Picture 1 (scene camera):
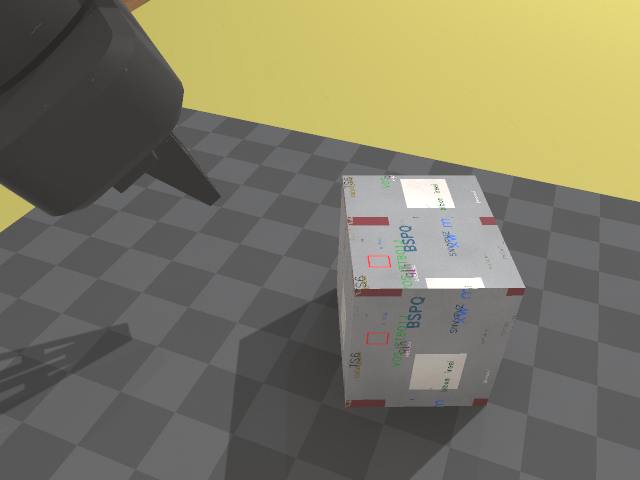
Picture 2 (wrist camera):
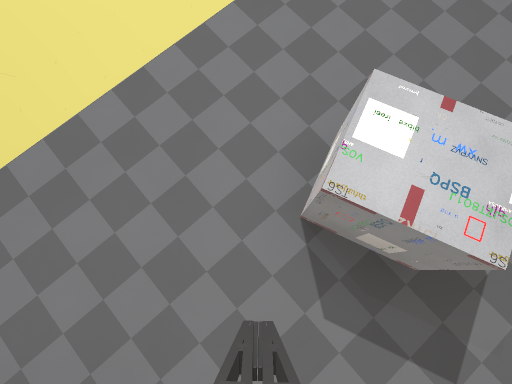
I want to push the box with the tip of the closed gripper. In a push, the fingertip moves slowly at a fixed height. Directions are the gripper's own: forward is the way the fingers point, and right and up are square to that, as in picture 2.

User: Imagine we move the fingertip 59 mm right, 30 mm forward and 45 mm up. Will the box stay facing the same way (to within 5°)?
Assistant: Yes
